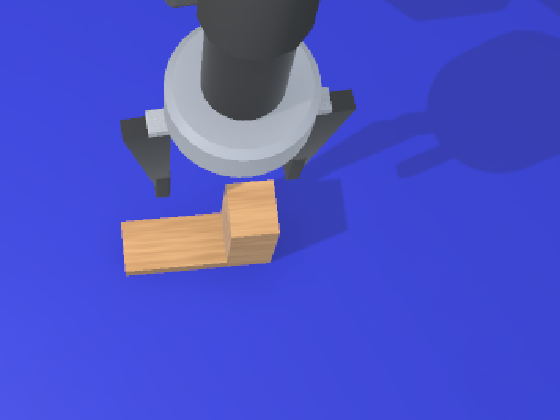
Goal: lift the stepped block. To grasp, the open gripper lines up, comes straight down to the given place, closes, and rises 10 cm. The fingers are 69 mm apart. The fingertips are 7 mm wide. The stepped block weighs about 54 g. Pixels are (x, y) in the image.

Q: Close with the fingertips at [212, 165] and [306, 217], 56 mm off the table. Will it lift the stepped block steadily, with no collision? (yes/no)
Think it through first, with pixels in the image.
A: Way in: clear.
The fingers overlap it by 6 mm from their tips.
They meet a corner or a slope.
That's too steep for friction to hold.
Answer: no
